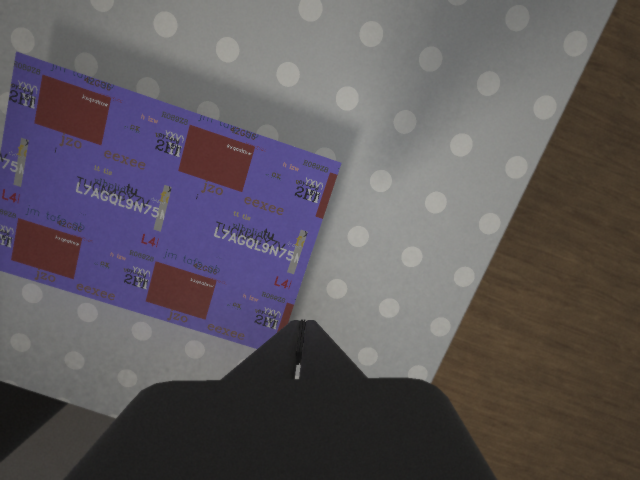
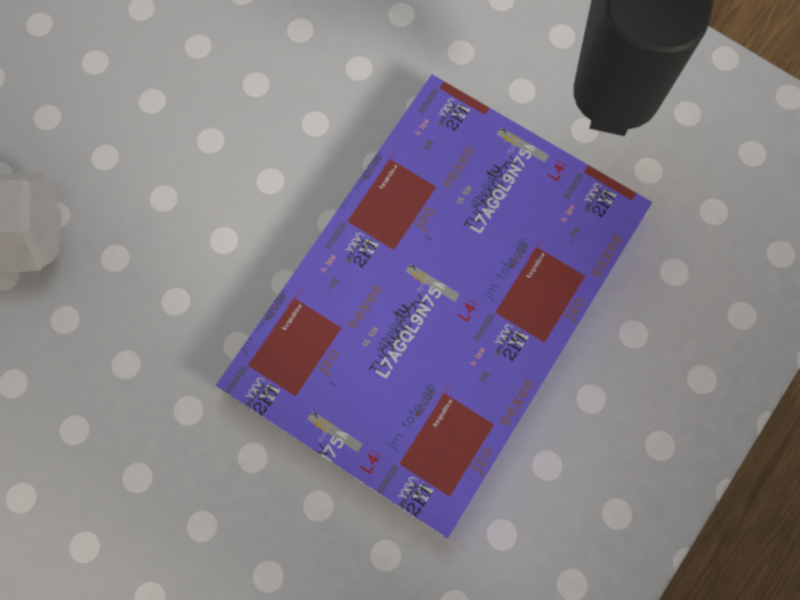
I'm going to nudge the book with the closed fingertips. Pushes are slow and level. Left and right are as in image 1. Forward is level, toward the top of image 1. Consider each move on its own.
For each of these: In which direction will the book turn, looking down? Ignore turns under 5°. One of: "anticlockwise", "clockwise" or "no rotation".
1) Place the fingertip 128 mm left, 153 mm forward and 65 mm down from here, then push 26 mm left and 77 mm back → anticlockwise
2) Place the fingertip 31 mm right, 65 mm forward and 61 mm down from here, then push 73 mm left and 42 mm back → clockwise
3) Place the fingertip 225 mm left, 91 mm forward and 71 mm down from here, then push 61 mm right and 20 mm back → no rotation
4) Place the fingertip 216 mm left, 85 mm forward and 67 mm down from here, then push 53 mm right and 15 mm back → no rotation
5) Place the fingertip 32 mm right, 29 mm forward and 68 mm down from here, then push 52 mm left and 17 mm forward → no rotation
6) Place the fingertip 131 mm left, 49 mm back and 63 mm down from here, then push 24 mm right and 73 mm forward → no rotation
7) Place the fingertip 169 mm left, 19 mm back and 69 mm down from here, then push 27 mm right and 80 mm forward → clockwise
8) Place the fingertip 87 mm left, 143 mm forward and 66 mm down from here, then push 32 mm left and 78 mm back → anticlockwise
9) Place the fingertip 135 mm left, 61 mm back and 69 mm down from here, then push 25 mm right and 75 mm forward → no rotation
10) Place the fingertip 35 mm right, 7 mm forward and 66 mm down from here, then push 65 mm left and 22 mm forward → no rotation
